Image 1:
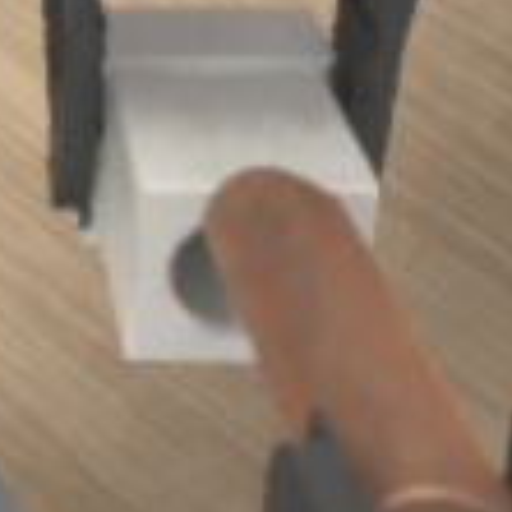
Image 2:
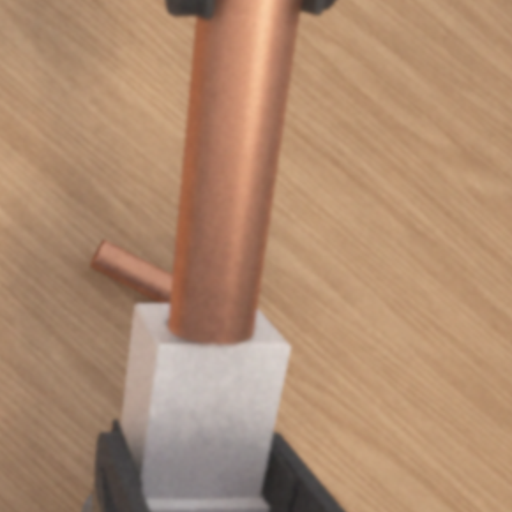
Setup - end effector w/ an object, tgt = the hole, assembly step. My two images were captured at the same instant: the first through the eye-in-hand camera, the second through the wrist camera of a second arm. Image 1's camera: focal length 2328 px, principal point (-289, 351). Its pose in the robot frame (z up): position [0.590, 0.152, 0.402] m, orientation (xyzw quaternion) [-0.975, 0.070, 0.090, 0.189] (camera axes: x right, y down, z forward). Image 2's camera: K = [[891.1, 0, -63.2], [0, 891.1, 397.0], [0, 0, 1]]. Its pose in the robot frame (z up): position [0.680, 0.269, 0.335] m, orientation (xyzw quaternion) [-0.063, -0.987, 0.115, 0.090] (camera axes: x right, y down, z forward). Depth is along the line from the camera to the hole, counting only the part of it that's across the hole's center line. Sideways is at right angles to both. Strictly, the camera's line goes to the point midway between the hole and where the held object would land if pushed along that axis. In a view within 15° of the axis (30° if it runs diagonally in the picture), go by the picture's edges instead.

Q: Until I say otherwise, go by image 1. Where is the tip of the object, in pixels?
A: (275, 224)
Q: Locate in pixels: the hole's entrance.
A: (250, 277)
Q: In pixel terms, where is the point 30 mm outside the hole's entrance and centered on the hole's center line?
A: (307, 438)
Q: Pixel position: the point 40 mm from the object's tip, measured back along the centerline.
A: (384, 443)
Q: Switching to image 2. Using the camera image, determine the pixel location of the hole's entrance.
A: (209, 322)
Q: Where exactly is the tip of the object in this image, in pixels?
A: (209, 331)
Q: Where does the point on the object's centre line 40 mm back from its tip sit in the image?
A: (241, 65)
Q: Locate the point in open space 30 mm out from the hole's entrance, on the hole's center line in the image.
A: (238, 136)
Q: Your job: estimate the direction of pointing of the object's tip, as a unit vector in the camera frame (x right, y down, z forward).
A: [0.04, 0.88, 0.48]
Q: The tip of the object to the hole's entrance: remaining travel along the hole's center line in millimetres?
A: 0.9 mm
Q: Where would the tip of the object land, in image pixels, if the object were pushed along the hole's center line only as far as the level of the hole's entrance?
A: (209, 336)
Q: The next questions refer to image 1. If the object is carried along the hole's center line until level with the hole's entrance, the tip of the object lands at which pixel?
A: (274, 220)
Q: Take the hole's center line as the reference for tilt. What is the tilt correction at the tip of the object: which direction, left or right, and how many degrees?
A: Right, 2.1°
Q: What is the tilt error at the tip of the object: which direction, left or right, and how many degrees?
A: Left, 2.1°
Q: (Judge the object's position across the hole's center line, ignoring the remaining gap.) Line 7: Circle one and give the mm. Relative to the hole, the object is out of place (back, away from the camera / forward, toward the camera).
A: Forward, toward the camera, 4.5 mm
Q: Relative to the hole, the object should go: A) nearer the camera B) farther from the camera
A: B
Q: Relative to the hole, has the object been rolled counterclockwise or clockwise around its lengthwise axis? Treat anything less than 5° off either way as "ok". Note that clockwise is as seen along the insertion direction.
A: clockwise
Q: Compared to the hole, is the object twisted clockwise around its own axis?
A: yes
